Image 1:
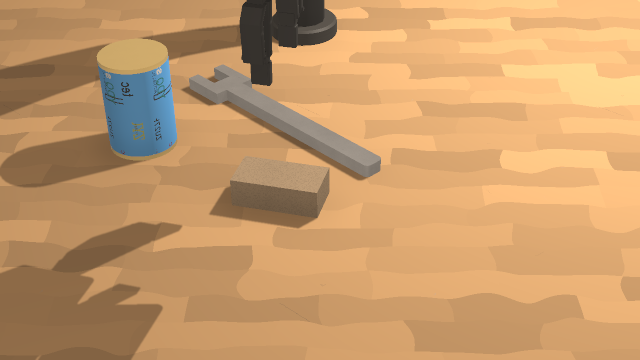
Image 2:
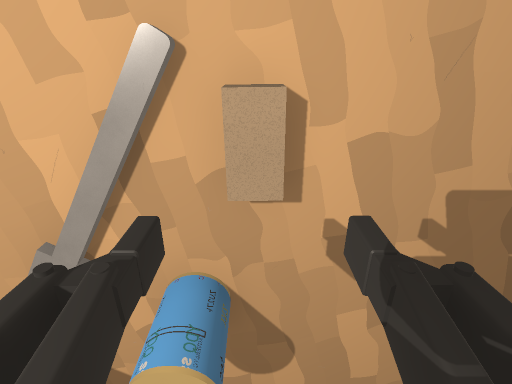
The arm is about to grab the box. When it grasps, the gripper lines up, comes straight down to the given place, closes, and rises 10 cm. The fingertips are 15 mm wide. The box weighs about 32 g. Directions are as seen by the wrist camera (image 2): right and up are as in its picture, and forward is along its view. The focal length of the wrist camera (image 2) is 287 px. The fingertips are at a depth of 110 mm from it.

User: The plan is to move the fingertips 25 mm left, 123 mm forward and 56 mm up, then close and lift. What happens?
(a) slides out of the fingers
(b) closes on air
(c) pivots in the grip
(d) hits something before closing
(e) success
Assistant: d
